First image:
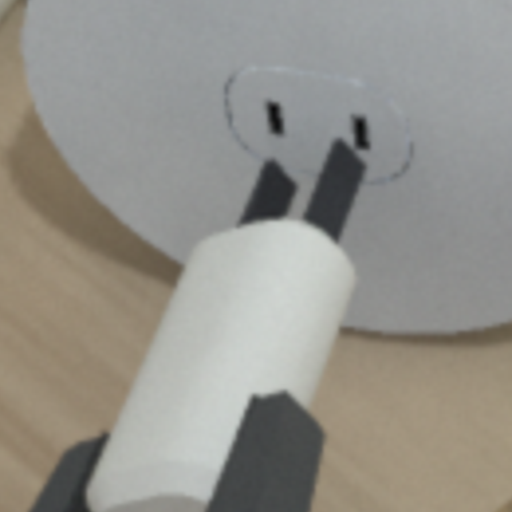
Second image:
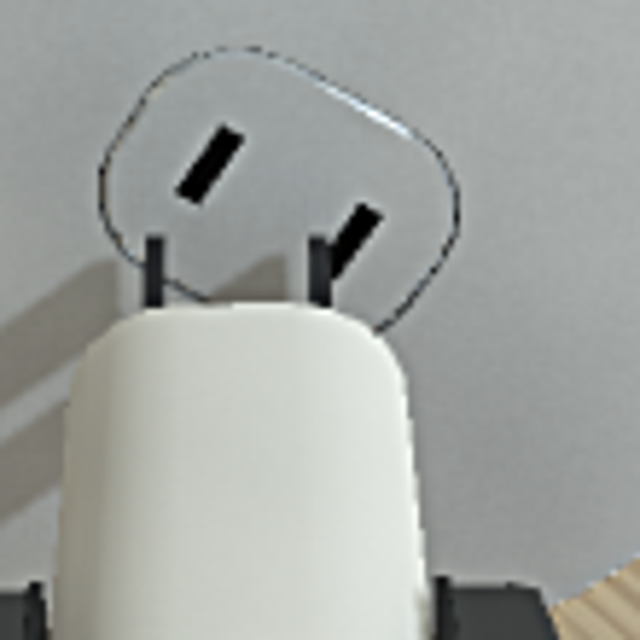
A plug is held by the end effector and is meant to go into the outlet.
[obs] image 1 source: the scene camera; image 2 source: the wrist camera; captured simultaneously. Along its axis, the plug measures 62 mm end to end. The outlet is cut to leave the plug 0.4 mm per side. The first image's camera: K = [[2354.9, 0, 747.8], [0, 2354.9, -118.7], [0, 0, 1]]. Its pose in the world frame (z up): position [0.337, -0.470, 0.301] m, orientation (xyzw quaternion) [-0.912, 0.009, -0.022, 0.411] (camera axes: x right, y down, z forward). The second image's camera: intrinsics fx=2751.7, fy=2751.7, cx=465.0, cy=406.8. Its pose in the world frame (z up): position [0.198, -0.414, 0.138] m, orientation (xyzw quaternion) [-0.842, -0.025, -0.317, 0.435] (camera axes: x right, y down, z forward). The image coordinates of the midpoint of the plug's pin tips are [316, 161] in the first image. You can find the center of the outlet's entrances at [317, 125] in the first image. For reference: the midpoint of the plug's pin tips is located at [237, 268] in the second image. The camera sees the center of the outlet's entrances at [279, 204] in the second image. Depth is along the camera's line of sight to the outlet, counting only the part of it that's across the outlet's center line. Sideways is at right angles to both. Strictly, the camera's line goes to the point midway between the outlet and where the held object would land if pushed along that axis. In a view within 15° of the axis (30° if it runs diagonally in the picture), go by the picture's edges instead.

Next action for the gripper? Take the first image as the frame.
Twist the plug 32° clockwise, as seen from its back end. Move the plug 1.9 mm to the left and 5.7 mm nearer to the camera. Then slide it straight in.
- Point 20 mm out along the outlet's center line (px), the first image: [270, 231]
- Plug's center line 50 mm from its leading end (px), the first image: [200, 449]
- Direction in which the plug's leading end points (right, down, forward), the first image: [0.16, -0.65, 0.74]
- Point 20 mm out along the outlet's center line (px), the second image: [277, 335]
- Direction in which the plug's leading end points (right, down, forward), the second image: [-0.07, -0.54, 0.84]
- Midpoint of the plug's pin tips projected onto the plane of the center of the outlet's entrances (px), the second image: [237, 259]
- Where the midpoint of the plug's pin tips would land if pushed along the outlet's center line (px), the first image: [320, 153]
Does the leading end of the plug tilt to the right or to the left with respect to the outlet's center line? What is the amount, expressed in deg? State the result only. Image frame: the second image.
Left, 1°
